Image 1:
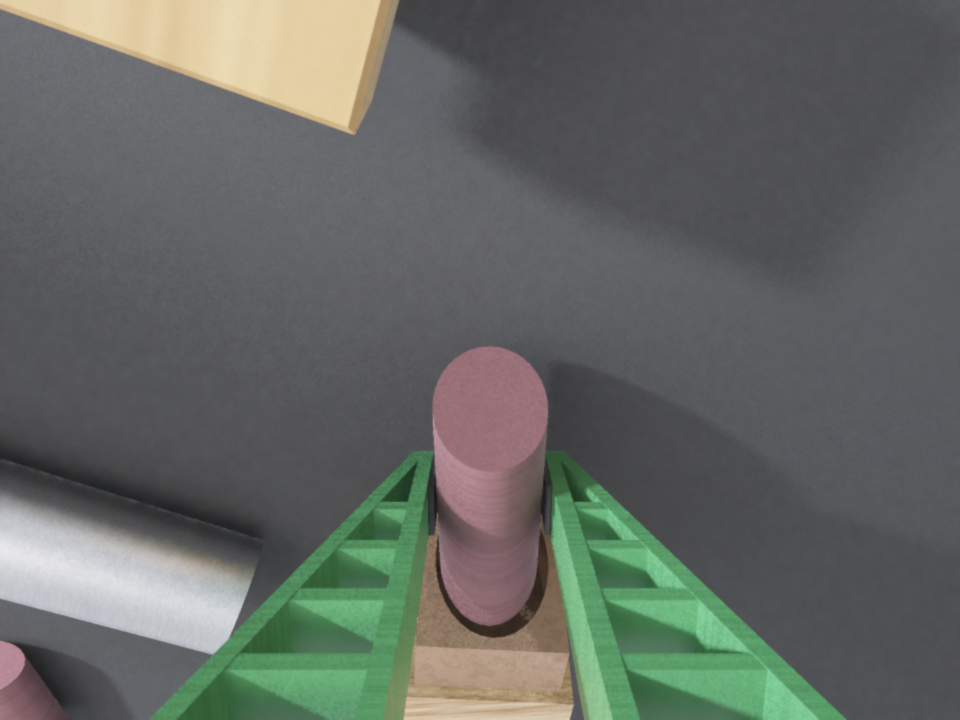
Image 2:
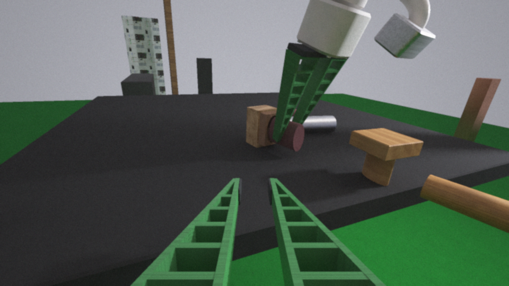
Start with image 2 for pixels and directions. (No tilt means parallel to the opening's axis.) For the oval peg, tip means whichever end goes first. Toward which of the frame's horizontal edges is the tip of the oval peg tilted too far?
Toward the bottom edge
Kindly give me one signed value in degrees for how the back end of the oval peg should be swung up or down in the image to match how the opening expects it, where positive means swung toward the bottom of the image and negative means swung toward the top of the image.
+2°
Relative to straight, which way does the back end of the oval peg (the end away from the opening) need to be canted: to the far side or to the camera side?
Camera side
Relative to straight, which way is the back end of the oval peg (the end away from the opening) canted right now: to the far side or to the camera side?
Far side
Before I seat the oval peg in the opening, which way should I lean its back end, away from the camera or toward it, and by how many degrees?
Toward the camera, by 4 degrees.
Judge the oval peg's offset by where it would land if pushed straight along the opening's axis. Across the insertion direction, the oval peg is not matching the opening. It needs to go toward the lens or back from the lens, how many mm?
Toward the lens, 0.9 mm.
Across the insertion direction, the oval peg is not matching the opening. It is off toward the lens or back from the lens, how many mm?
Back from the lens, 0.9 mm.
